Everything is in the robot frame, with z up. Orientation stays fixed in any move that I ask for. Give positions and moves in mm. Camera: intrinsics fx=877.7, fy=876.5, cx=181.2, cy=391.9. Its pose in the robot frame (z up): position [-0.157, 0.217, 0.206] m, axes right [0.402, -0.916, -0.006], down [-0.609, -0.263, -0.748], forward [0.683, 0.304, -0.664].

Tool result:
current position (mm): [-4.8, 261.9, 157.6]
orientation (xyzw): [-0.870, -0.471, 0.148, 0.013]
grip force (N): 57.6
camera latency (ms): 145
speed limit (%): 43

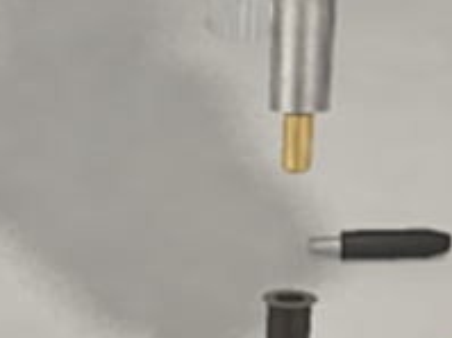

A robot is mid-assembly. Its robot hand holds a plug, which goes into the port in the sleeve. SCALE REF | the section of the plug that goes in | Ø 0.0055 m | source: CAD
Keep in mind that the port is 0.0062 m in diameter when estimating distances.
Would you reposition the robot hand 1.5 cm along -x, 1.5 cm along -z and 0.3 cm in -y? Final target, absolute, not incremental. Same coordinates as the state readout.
[-19.8, 258.9, 142.6]
